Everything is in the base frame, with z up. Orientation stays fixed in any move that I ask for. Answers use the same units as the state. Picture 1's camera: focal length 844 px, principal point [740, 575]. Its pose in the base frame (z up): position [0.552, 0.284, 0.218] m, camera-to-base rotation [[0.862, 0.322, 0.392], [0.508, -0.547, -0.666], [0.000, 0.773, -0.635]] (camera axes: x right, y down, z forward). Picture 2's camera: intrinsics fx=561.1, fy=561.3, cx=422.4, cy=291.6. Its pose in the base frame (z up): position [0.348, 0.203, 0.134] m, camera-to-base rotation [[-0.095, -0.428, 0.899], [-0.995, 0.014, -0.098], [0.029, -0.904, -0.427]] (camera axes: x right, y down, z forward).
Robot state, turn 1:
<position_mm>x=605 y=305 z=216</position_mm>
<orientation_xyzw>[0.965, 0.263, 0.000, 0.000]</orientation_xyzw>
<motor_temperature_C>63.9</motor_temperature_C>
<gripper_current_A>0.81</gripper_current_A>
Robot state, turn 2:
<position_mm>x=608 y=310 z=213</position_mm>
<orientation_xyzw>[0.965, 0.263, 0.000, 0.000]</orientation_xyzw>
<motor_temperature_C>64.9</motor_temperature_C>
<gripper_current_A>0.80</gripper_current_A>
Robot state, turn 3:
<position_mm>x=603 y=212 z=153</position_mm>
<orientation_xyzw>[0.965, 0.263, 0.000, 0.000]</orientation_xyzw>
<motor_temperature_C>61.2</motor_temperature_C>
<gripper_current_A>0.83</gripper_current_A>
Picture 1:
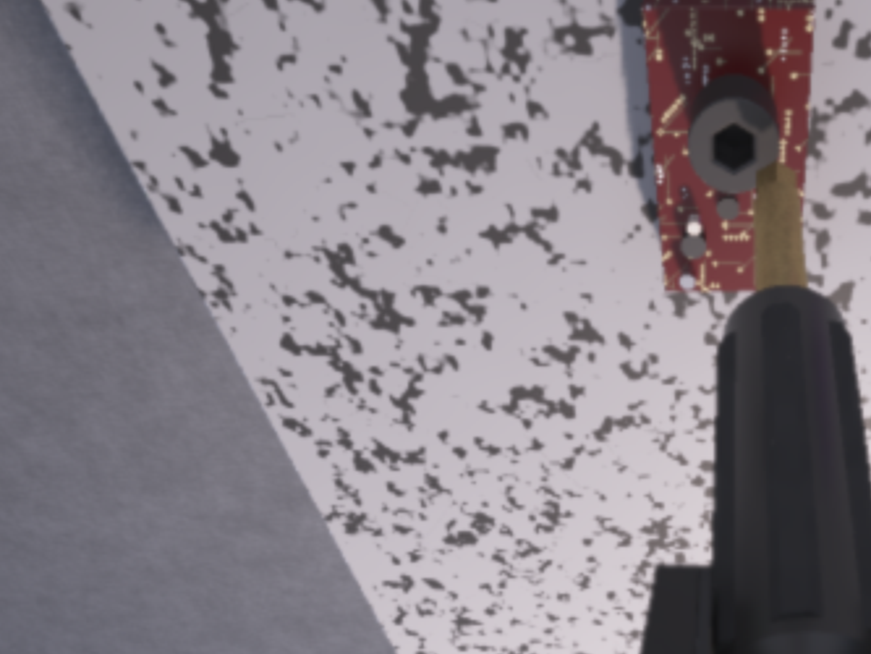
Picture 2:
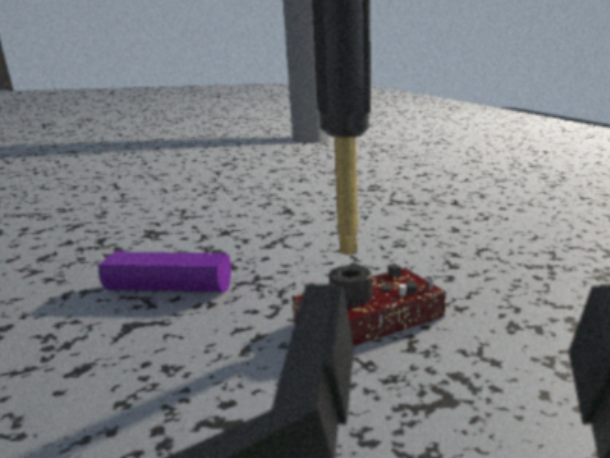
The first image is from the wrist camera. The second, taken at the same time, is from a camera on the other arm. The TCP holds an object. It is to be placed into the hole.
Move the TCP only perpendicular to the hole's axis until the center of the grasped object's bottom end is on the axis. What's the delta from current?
x=-10 y=-1 z=0
